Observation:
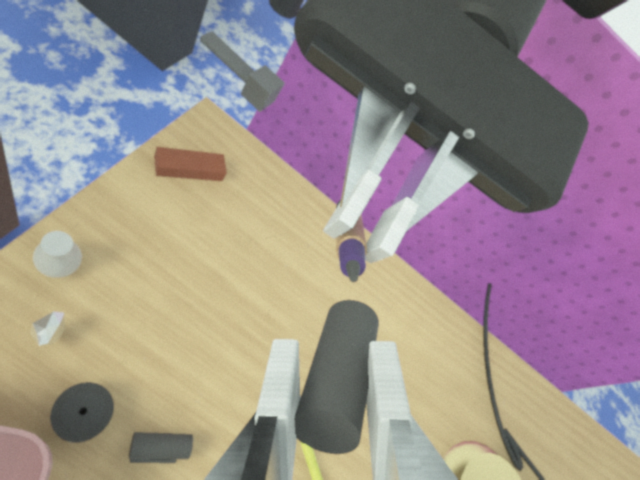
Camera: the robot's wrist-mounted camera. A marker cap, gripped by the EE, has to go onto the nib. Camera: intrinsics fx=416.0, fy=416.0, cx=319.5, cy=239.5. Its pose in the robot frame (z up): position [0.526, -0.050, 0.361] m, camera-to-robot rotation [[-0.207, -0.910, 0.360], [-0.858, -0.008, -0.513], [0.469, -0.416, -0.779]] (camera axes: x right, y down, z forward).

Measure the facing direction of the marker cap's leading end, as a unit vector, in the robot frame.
[0.72, -0.62, -0.32]
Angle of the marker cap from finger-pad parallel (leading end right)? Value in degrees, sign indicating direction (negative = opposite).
11
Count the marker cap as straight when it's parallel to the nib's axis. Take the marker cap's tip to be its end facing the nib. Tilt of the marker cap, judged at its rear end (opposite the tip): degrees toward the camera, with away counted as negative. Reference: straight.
-8°
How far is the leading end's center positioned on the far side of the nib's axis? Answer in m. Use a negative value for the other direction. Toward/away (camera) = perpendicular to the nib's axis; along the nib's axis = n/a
0.0010
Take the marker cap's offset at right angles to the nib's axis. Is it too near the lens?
No
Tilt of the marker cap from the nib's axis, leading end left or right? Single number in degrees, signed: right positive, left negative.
12
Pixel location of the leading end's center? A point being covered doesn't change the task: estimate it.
[353, 319]
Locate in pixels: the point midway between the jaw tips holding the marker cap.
[333, 374]
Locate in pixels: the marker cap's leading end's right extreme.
[379, 321]
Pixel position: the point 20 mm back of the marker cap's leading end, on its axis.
[341, 368]
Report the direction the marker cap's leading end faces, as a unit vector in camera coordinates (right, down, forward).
[0.23, -0.51, 0.83]
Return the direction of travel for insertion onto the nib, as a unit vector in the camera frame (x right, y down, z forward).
[0.04, -0.38, 0.92]
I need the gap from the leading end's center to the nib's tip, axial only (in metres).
0.0258
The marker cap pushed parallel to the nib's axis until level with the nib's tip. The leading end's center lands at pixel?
[350, 280]
